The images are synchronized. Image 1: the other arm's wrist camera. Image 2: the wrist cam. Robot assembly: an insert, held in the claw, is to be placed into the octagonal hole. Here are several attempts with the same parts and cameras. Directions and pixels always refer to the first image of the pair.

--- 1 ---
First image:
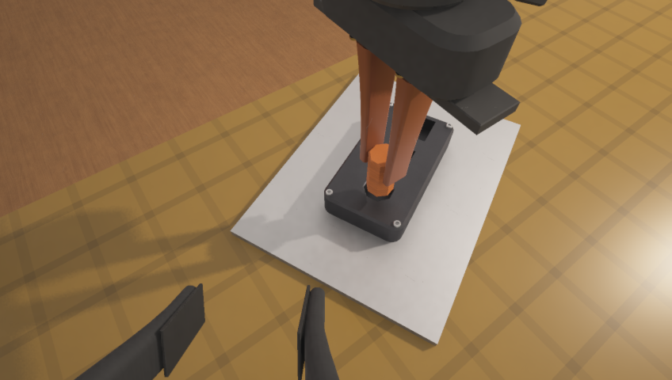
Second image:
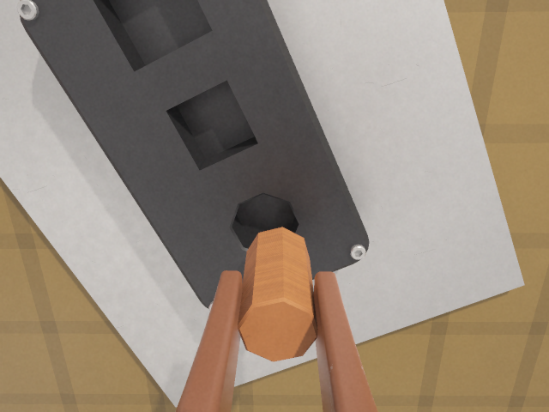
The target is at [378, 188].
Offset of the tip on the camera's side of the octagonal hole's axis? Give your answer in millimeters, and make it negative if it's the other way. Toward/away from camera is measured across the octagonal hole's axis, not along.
6.2
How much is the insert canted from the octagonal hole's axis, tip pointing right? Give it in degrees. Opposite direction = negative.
1
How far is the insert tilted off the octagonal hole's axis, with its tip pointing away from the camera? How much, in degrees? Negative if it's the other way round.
1

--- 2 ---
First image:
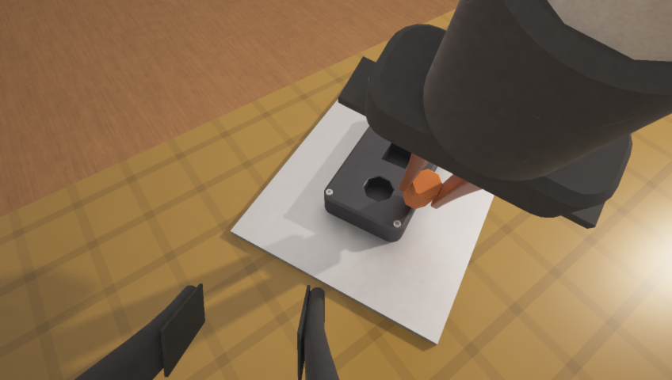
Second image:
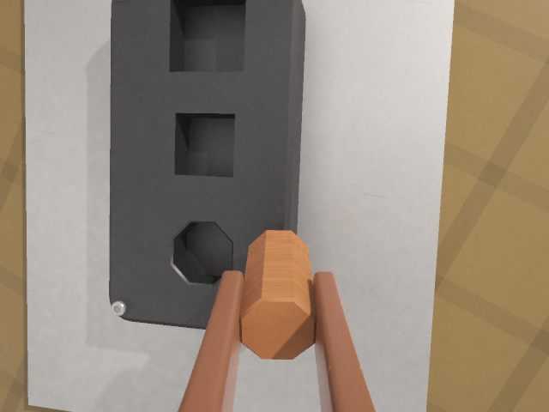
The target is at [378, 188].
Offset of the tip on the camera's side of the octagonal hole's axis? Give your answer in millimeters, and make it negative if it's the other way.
3.9
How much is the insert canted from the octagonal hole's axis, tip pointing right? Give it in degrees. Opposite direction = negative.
-6
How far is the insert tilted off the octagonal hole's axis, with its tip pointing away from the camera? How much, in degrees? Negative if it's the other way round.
21
